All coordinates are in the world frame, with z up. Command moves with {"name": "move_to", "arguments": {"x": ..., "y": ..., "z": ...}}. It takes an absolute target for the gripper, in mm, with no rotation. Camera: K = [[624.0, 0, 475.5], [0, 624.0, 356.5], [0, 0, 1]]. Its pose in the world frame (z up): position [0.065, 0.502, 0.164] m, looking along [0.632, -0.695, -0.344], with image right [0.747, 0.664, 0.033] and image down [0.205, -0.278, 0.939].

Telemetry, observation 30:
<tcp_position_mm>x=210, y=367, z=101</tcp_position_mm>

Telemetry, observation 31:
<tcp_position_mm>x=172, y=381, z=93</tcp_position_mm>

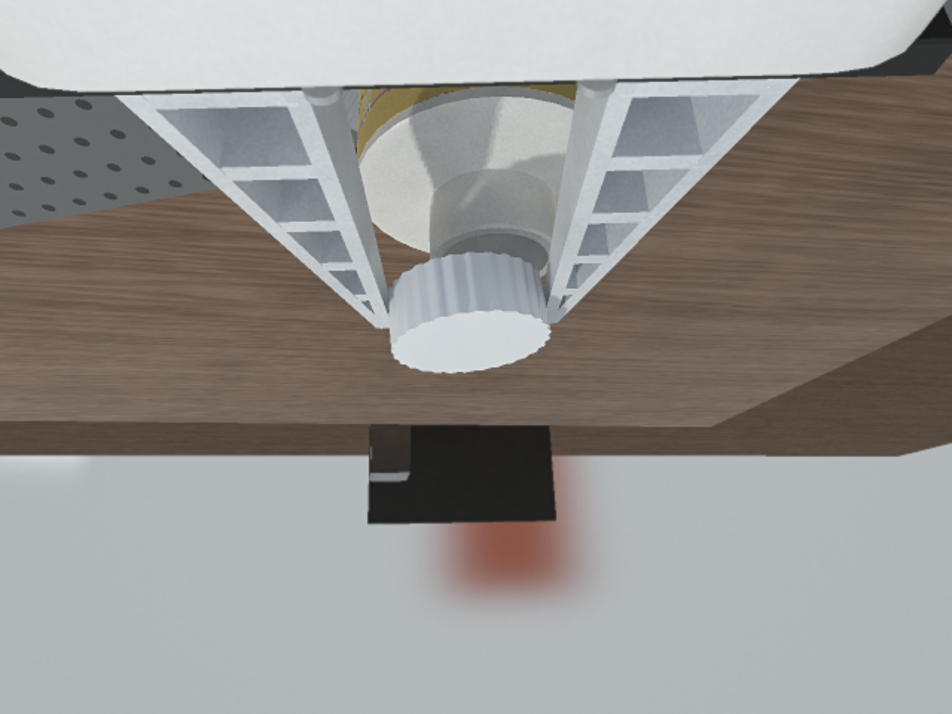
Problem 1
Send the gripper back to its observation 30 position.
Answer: {"name": "move_to", "arguments": {"x": 210, "y": 367, "z": 101}}
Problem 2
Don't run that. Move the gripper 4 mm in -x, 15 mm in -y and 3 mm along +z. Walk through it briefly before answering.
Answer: Now at x=172, y=381, z=93
Move by x=-4, y=-15, z=3
x: 172 - 4 = 168
y: 381 - 15 = 366
z: 93 + 3 = 96
Final answer: {"name": "move_to", "arguments": {"x": 168, "y": 366, "z": 96}}
